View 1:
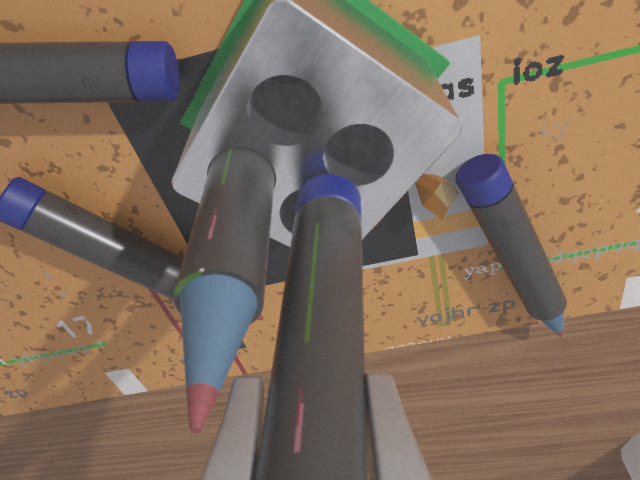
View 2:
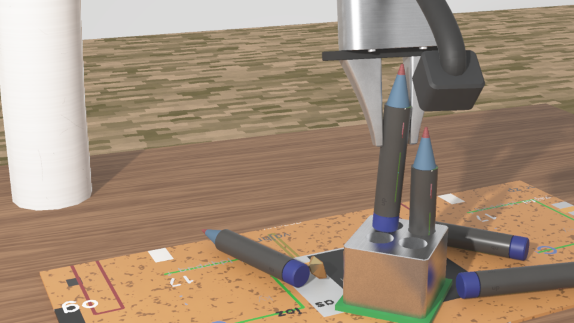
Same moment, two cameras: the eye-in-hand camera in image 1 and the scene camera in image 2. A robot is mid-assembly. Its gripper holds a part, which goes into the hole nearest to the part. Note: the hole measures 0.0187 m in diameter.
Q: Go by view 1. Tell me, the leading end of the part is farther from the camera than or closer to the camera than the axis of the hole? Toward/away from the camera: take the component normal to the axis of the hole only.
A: Closer

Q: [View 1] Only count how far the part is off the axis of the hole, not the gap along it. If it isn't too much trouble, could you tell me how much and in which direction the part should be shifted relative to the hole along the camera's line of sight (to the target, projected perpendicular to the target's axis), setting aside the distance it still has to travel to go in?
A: 5.4 mm away from the camera

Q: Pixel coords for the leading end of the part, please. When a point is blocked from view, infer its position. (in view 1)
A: (329, 199)

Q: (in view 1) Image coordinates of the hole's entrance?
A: (311, 214)

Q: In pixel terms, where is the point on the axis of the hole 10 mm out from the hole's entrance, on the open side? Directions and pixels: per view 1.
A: (312, 236)

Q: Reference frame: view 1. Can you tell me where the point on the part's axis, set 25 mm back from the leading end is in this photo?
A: (325, 259)

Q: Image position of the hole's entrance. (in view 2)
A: (389, 225)

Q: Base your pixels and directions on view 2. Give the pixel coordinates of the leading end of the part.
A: (384, 228)

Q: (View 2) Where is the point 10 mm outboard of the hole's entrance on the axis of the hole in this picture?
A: (389, 211)

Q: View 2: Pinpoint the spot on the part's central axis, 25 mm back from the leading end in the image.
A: (388, 193)

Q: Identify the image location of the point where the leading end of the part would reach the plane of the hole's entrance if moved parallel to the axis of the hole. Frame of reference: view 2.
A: (384, 229)

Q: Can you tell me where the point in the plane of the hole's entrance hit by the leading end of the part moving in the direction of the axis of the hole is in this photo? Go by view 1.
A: (329, 197)
